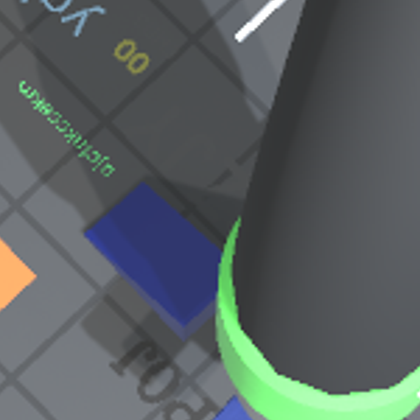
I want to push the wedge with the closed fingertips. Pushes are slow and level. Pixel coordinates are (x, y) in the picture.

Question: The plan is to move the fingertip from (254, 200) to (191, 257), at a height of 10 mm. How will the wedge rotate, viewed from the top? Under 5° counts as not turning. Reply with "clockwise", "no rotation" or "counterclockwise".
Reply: no rotation
